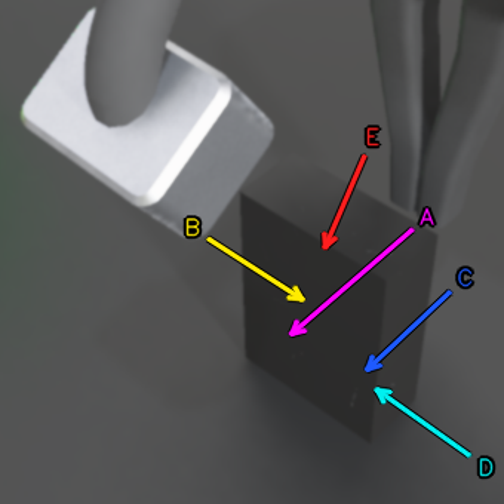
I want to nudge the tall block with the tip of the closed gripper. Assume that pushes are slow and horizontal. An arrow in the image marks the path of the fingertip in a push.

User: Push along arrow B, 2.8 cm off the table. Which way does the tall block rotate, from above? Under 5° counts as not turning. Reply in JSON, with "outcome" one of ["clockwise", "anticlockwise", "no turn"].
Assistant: {"outcome": "no turn"}
